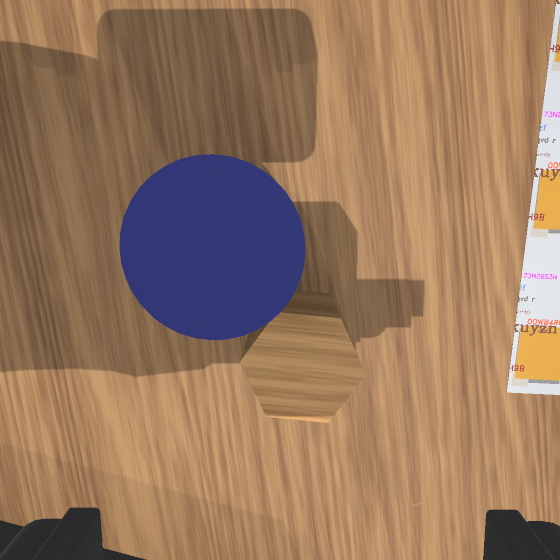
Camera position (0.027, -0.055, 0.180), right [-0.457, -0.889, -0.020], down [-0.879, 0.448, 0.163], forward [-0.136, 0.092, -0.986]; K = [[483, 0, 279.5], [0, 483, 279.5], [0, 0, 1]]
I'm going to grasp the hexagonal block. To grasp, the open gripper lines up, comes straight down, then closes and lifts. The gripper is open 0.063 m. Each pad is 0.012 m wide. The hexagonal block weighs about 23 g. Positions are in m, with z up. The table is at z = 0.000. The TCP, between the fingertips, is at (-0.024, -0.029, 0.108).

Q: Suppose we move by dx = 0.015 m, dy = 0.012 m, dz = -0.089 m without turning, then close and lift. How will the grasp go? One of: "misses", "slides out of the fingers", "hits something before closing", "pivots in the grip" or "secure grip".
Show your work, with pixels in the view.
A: Open fingertips: (149, 344) and (331, 344)
Their height above the table: 0.019 m
Way in: a finger hits the hexagonal block at (339, 340).
Answer: hits something before closing
